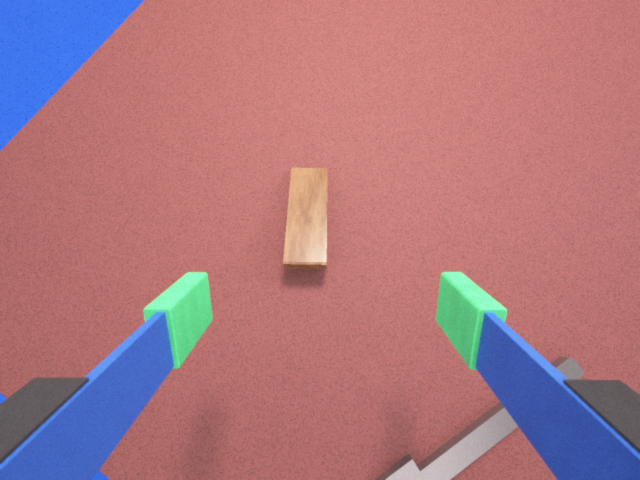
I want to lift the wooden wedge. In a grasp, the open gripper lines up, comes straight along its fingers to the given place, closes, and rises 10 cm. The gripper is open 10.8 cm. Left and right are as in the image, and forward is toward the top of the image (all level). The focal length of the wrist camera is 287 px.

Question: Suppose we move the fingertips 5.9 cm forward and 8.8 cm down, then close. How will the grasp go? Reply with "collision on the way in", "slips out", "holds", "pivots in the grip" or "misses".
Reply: holds

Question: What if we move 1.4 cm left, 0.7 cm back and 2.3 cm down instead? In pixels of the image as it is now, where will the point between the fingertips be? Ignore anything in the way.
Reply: [297, 313]

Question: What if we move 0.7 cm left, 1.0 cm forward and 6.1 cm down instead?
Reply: [312, 287]

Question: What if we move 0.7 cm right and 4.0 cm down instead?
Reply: [334, 300]

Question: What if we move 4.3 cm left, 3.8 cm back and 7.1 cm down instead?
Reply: [261, 360]

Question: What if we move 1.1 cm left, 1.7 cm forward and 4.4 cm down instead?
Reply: [306, 273]

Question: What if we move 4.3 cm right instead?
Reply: [414, 297]

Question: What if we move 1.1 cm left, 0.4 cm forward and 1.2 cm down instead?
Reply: [302, 291]

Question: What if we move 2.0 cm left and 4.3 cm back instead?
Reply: [277, 396]
